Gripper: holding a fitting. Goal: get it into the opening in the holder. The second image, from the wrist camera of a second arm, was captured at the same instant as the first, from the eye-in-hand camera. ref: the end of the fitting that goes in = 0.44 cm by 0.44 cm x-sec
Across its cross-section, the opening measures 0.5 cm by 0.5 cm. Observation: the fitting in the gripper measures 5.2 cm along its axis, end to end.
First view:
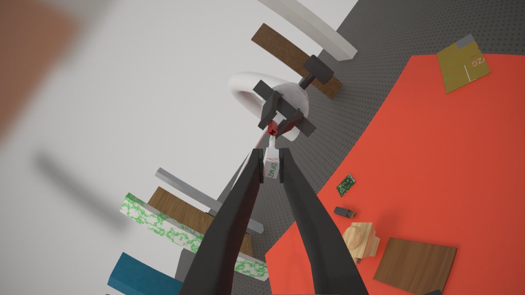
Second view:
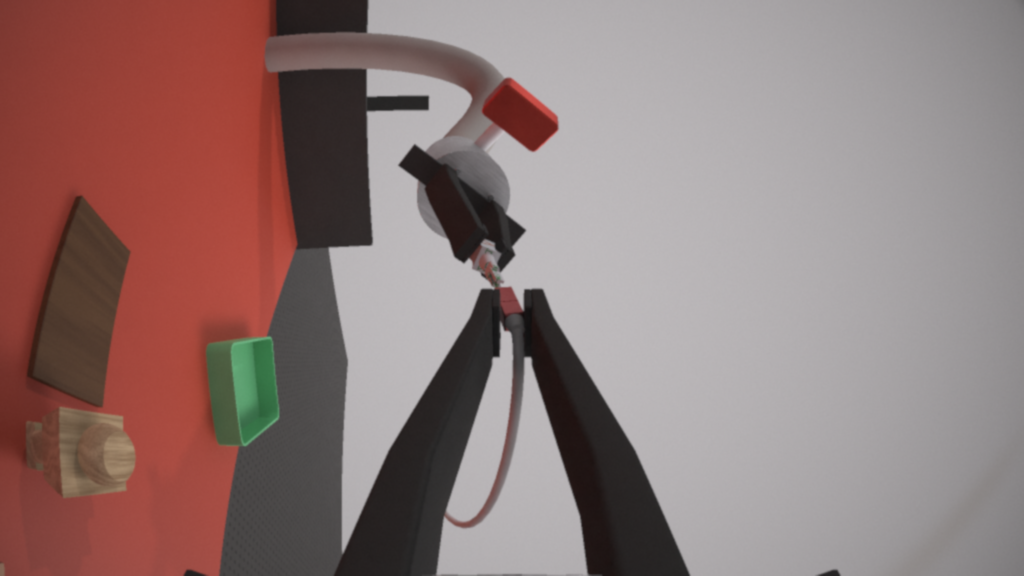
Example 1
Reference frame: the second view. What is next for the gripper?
Twist the fitting 26° clockwise, as seen from its tail end. Then slide it straight in.

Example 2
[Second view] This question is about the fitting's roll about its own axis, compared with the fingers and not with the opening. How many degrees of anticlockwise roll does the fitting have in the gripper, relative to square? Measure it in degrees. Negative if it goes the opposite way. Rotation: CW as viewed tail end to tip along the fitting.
-14

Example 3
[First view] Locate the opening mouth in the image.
(272, 132)

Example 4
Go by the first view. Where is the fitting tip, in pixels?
(272, 137)

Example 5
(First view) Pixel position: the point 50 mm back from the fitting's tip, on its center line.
(271, 168)

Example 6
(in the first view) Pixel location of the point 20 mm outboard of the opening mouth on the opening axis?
(272, 141)

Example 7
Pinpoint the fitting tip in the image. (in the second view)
(498, 283)

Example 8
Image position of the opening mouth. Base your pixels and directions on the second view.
(503, 295)

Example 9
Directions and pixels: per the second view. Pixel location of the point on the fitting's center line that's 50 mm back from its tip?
(481, 251)

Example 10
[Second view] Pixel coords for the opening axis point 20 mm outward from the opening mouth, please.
(495, 277)

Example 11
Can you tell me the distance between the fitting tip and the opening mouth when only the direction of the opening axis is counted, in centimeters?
1.2 cm

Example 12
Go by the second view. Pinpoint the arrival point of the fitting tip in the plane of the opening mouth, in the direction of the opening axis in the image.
(503, 295)

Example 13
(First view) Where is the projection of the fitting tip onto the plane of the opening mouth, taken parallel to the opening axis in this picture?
(272, 132)
